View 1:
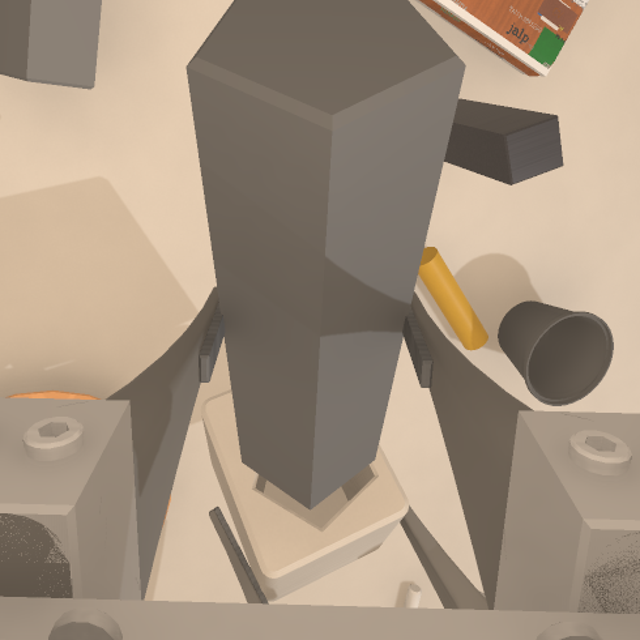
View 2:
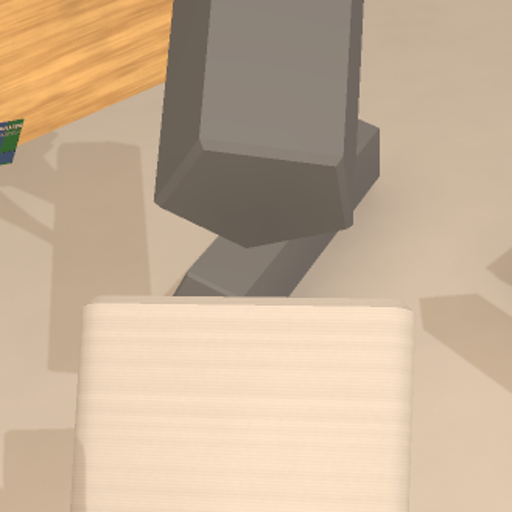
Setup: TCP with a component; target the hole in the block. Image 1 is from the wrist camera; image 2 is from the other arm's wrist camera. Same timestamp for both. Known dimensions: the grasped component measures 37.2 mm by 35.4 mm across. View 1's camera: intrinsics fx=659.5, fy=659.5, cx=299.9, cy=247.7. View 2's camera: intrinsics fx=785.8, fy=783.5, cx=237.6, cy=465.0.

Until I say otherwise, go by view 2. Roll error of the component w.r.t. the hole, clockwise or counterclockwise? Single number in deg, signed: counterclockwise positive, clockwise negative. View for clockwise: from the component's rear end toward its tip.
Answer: -5
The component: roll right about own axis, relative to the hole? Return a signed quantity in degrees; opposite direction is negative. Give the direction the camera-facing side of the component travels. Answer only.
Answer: -5
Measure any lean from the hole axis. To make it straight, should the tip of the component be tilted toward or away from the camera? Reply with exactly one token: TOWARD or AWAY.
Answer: AWAY
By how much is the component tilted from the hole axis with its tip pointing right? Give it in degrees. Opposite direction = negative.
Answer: -1
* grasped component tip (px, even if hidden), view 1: [307, 442]
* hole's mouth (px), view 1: [313, 461]
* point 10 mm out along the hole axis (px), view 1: [315, 451]
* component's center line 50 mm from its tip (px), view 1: [311, 347]
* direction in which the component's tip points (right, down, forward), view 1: [-0.01, 0.66, 0.76]
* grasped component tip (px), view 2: [258, 203]
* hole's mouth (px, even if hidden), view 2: [272, 334]
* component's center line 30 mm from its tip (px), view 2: [269, 53]
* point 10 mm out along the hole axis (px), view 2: [274, 278]
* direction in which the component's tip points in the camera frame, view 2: [-0.07, 0.98, -0.18]
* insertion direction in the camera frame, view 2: [-0.05, 1.00, -0.06]
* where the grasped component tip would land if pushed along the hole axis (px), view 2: [252, 334]
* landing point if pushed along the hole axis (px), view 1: [303, 466]
